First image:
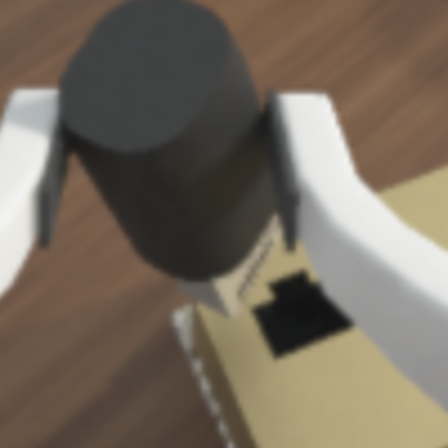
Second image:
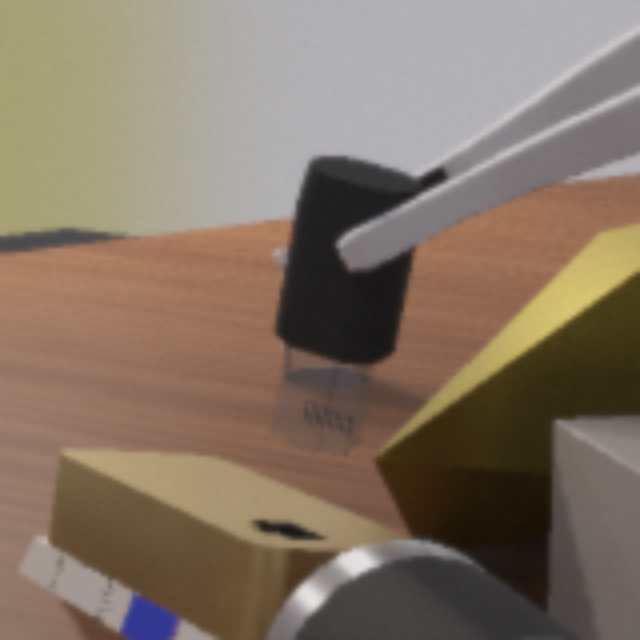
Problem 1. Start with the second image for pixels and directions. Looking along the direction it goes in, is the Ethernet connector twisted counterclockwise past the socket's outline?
Yes.
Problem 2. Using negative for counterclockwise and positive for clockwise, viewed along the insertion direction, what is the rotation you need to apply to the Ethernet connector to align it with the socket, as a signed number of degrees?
+36°
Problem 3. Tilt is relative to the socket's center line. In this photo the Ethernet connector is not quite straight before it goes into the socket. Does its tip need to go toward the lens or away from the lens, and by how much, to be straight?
Toward the lens, 14°
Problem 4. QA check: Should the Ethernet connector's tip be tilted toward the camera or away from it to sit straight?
The tip should be tilted 14° toward the camera.
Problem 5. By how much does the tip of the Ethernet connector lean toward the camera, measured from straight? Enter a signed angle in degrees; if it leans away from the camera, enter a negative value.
-14°
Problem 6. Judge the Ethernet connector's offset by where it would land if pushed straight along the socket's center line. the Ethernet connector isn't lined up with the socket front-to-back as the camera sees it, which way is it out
forward, toward the camera
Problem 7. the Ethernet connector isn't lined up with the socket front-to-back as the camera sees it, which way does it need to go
back, away from the camera
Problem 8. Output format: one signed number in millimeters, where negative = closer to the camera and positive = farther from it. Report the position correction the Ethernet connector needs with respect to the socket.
9.8
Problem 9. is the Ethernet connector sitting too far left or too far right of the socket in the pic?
too far right
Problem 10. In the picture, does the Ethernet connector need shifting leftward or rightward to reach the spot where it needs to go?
It needs shifting leftward.
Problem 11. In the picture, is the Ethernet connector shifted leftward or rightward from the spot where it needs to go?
It's shifted rightward.
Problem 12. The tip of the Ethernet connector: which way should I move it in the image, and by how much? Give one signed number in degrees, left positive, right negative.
-2°
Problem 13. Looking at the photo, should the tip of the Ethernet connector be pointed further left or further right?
It should be pointed further right.
